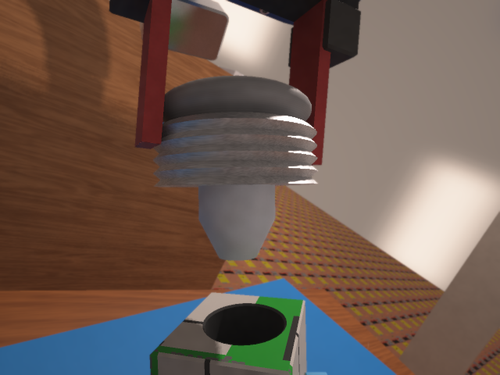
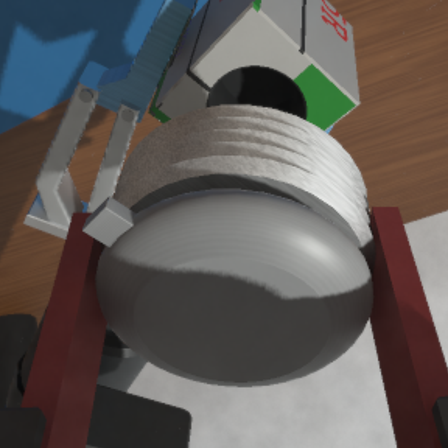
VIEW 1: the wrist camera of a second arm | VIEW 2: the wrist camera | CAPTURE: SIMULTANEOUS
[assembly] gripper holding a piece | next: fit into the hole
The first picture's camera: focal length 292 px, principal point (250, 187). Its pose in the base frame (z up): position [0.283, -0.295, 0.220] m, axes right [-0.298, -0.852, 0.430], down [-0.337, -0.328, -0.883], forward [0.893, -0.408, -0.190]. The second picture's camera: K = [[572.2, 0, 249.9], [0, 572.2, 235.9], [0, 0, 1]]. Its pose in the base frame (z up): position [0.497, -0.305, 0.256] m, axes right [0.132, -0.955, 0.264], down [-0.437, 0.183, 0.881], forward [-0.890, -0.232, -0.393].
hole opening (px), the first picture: (244, 321)
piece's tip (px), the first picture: (237, 256)
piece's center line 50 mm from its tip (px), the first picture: (235, 119)
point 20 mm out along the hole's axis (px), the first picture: (243, 266)
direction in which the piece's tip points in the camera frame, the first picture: [0.02, 1.00, -0.01]
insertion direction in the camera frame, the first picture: [0.03, 1.00, 0.04]
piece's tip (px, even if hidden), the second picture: (247, 152)
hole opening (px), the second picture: (256, 112)
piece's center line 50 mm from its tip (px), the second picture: (234, 293)
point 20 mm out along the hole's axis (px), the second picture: (251, 152)
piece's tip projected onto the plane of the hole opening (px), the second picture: (253, 104)
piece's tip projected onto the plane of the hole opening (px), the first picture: (239, 319)

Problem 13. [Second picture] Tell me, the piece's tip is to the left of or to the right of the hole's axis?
left

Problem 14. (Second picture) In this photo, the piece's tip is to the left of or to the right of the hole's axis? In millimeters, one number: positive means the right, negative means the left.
-1.0

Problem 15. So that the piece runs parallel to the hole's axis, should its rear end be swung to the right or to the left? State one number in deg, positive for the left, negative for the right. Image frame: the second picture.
2

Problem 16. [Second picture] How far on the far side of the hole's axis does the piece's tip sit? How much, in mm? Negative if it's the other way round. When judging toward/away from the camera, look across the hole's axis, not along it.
-2.4

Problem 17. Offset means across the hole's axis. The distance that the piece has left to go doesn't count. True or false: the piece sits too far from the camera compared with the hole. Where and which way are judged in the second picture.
False

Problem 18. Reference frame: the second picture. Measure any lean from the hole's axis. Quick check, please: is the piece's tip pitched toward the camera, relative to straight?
No

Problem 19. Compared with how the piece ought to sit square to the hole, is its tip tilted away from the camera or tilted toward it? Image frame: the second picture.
Away from the camera

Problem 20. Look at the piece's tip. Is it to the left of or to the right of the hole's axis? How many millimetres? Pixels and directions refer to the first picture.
left, 1.7 mm

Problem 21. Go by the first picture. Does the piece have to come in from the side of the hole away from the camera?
Yes

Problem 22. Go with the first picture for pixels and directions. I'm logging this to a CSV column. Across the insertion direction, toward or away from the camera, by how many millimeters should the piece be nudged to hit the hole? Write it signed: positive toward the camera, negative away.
1.9
